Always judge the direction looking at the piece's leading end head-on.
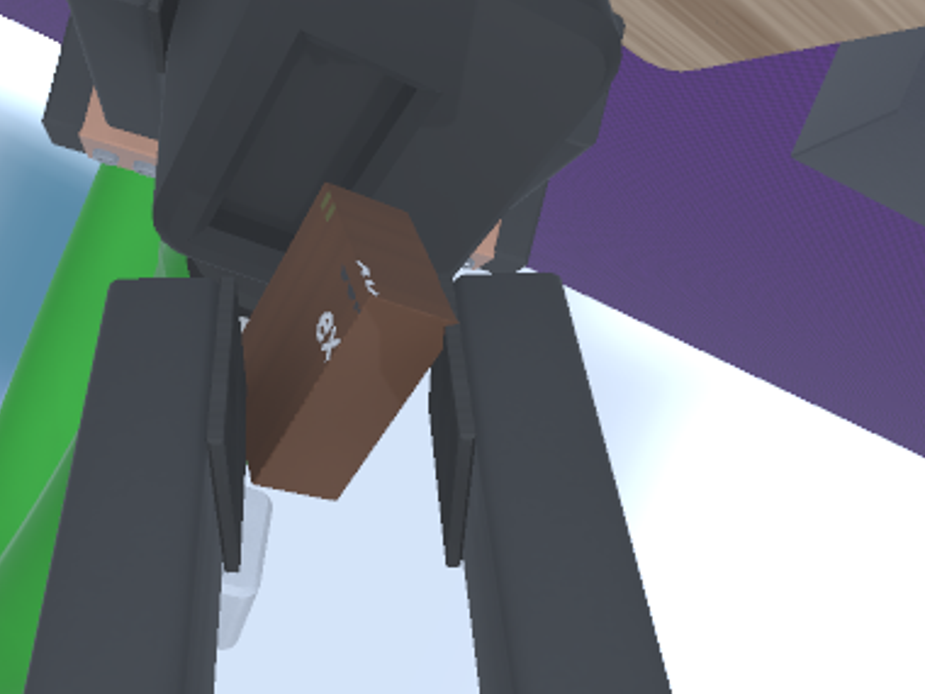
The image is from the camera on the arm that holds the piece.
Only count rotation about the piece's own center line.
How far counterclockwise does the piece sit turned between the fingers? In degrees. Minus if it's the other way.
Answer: 29
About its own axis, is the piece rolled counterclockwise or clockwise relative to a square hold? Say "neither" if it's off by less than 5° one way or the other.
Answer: counterclockwise
